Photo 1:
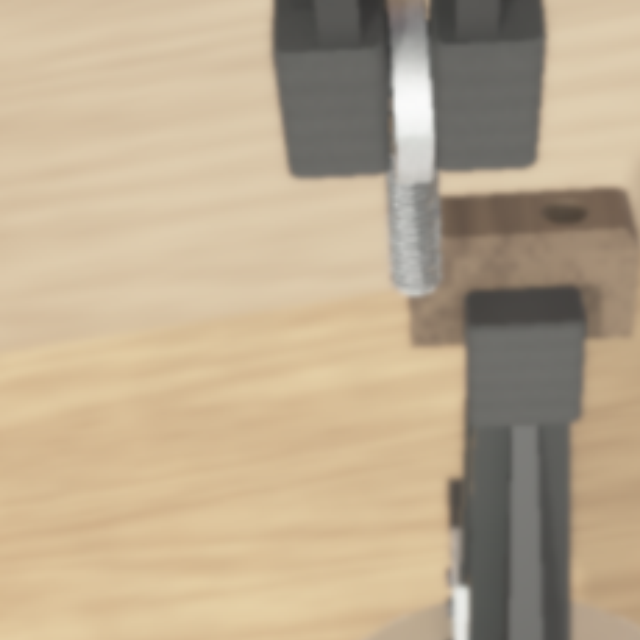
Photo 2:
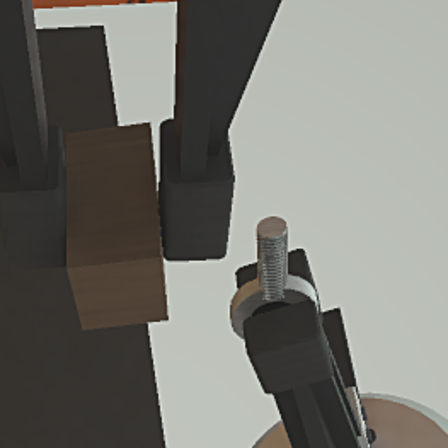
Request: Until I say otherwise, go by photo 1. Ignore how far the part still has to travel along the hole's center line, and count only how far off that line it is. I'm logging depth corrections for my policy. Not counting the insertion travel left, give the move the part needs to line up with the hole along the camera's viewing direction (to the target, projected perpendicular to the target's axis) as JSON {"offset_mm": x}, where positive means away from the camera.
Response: {"offset_mm": 28.6}

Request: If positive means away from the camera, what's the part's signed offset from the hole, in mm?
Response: -28.6 mm

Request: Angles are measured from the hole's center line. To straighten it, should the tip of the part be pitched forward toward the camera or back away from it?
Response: The tip should be pitched forward toward the camera.

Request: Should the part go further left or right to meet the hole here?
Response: right

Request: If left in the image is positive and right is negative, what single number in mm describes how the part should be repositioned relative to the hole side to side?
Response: -18.2 mm

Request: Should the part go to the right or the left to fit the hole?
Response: It should go to the right.
